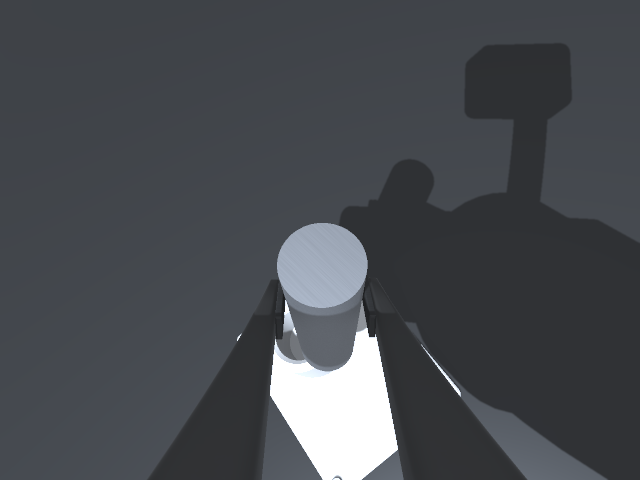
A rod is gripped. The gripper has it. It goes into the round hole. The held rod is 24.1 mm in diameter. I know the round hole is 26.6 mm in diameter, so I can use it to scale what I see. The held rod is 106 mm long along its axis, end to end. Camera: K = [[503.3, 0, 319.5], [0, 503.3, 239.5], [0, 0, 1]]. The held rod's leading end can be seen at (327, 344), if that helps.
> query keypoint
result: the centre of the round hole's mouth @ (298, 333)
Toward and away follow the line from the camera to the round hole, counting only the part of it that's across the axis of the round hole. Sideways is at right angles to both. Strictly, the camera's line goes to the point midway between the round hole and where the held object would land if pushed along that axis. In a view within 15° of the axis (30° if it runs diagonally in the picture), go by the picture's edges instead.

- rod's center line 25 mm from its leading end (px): (326, 332)
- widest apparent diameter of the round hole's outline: 54 px
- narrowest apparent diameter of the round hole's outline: 48 px
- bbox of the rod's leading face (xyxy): [301, 319, 353, 371]
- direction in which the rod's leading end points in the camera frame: [0.03, 0.39, 0.92]
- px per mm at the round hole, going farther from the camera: 1.8
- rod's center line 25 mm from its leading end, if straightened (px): (309, 335)
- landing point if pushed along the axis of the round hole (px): (336, 349)
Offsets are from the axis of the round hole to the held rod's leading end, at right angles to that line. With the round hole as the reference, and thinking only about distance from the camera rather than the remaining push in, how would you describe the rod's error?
Closer to the camera than the target
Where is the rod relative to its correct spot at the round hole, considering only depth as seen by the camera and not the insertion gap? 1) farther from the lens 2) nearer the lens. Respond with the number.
2
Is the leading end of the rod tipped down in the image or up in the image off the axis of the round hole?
down
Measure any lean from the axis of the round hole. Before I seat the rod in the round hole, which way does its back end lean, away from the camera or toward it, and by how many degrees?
Toward the camera, by 14 degrees.
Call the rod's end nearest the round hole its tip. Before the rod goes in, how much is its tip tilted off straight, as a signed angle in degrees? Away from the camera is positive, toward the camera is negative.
+14°
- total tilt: 17°
